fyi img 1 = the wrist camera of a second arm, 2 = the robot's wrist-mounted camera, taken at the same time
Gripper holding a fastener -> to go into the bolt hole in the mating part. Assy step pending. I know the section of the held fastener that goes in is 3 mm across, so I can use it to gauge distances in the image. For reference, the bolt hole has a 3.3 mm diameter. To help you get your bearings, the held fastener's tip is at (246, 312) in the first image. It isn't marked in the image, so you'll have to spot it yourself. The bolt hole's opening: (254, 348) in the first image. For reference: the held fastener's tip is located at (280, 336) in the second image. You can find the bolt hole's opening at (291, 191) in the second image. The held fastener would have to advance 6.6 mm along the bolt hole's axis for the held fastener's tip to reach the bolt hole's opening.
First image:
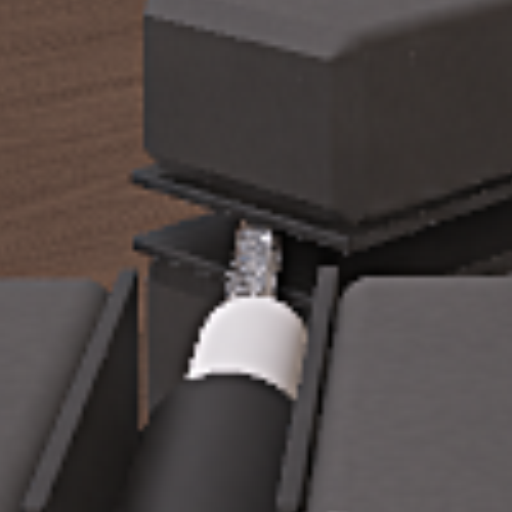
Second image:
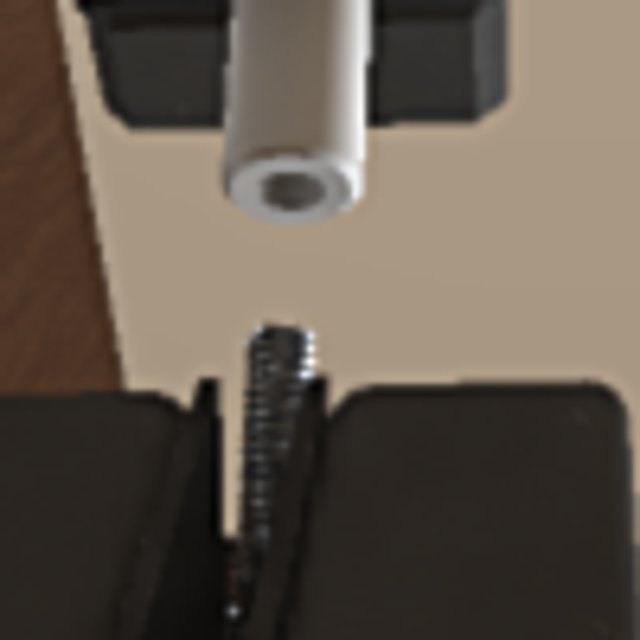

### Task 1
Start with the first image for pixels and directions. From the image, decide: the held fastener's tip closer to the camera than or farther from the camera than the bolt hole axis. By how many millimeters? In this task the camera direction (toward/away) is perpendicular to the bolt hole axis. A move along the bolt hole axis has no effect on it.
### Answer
farther, 0.5 mm
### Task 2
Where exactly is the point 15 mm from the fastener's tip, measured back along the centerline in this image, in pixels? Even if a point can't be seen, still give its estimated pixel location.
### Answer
(260, 231)
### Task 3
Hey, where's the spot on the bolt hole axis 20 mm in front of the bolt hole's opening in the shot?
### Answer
(281, 234)
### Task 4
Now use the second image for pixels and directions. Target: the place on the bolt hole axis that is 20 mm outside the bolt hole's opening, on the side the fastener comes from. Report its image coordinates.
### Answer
(269, 624)
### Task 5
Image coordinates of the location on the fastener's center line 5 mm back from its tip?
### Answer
(275, 444)
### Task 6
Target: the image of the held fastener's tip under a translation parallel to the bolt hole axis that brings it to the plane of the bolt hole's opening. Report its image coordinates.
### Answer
(287, 204)
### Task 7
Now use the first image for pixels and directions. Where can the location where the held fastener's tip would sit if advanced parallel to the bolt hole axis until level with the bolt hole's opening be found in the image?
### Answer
(236, 353)
